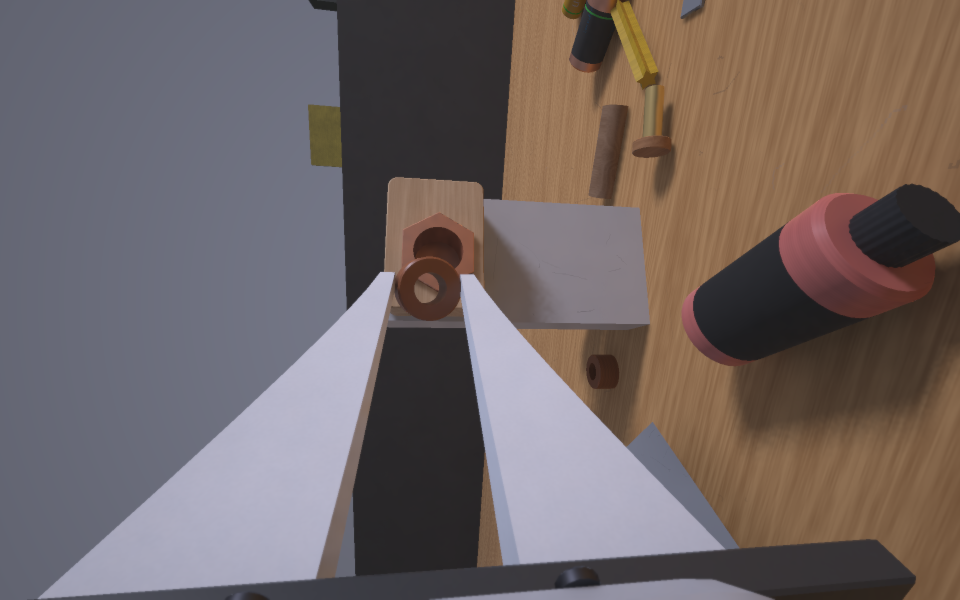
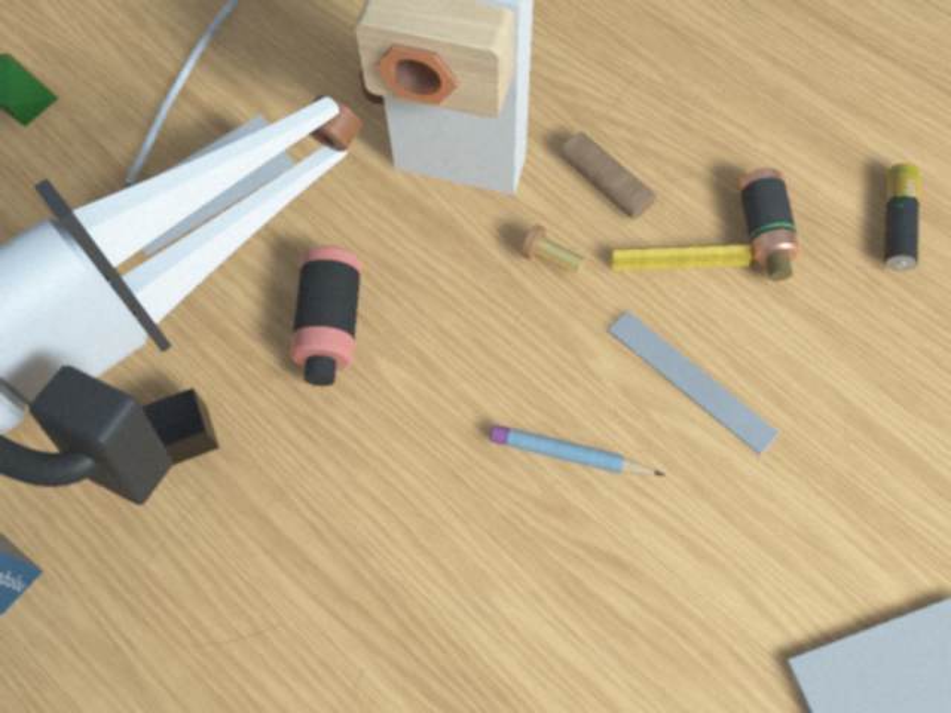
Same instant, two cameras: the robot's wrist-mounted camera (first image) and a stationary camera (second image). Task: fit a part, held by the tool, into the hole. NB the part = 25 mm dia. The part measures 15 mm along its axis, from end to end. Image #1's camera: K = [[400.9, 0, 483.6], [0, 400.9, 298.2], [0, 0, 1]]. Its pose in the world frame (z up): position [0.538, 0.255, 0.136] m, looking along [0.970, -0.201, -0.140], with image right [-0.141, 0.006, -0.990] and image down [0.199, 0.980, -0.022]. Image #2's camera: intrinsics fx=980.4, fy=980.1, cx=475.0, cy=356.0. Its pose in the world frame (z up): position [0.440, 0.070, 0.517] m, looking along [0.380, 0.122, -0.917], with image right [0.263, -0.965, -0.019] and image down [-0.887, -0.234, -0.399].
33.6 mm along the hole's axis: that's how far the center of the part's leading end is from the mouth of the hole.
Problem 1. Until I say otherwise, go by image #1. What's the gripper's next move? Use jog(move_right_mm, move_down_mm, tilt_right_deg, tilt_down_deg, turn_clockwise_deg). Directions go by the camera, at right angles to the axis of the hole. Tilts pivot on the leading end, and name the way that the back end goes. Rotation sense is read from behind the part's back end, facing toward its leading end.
jog(6.4, -27.9, -11, -14, 0)
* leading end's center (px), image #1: [424, 287]
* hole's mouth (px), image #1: [438, 250]
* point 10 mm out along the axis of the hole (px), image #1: [439, 243]
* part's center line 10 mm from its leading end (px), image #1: [428, 288]
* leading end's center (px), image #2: [338, 111]
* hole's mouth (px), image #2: [416, 77]
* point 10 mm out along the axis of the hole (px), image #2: [410, 93]
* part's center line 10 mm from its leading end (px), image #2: [328, 129]
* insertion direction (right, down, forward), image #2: [0.26, -0.89, 0.38]
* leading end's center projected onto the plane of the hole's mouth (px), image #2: [360, 57]
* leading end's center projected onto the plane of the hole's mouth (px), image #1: [424, 303]
